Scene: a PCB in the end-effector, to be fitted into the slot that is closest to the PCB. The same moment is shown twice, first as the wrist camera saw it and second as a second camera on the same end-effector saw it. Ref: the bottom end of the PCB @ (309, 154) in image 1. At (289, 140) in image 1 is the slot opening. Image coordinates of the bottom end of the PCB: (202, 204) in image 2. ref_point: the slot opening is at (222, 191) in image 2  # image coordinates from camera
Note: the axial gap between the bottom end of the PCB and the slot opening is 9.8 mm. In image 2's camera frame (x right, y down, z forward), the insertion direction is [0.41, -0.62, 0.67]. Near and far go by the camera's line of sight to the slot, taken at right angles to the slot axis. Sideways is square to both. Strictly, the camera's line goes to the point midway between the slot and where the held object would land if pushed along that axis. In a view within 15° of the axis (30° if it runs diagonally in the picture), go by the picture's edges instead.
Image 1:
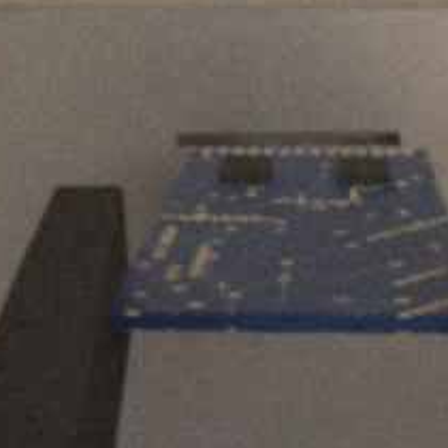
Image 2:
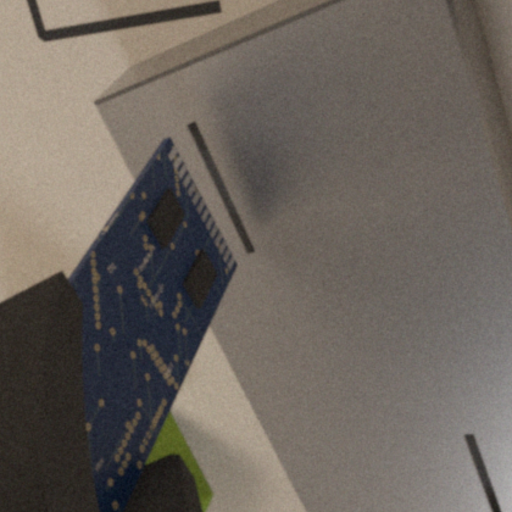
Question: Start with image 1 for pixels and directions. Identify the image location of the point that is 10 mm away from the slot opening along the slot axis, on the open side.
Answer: (291, 154)
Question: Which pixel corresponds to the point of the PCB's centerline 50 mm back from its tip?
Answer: (299, 258)
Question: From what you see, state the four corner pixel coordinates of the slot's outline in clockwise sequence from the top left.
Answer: (177, 133), (400, 132), (400, 146), (177, 147)
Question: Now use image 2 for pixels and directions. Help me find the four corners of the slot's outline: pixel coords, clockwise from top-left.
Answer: (187, 125), (195, 122), (255, 252), (247, 254)
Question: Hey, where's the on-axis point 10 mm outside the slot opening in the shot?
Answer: (206, 215)
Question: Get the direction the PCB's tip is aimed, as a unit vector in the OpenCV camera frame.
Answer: [0.38, -0.67, 0.64]
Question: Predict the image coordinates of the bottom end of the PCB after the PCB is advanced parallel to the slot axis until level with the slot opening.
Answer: (218, 181)
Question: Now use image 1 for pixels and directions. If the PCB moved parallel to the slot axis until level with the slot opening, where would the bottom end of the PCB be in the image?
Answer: (306, 140)
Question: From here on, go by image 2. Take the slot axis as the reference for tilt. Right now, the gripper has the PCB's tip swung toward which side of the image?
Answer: Left
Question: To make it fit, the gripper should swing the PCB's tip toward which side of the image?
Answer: Right
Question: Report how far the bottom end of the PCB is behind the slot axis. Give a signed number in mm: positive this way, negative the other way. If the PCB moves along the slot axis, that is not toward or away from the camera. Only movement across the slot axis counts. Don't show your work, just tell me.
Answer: -1.4
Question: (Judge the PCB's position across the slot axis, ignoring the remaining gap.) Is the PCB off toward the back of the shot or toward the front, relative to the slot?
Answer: Toward the front
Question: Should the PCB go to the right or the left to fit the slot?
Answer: It should go to the right.
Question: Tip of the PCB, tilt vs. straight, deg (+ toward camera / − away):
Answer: 2.5°
